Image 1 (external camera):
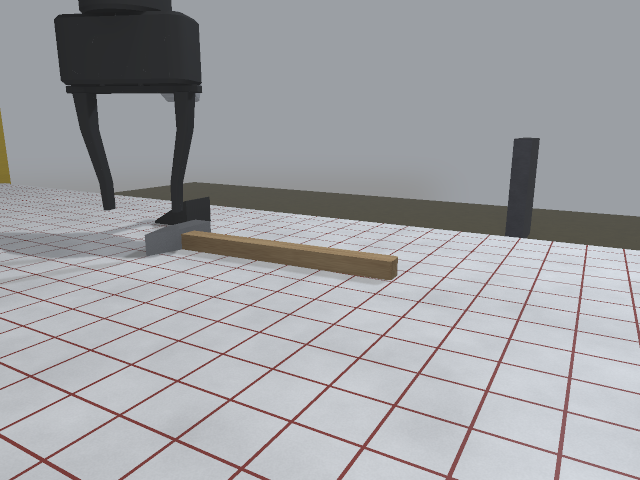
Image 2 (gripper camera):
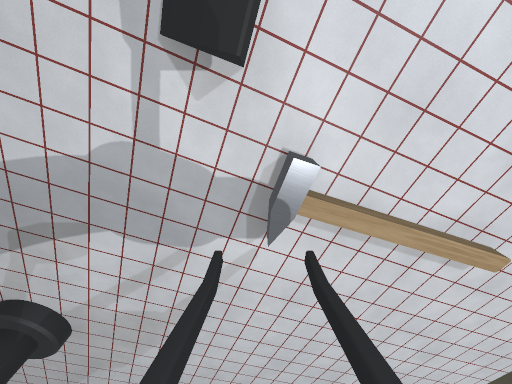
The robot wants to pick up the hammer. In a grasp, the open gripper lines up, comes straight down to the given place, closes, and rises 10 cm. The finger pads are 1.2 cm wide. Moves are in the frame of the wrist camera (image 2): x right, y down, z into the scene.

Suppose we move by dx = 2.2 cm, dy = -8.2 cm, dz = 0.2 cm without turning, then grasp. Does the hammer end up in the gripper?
No.

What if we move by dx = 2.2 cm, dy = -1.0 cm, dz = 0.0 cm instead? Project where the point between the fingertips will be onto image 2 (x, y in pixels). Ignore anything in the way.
[294, 242]

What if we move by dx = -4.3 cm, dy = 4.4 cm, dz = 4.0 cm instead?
[216, 288]
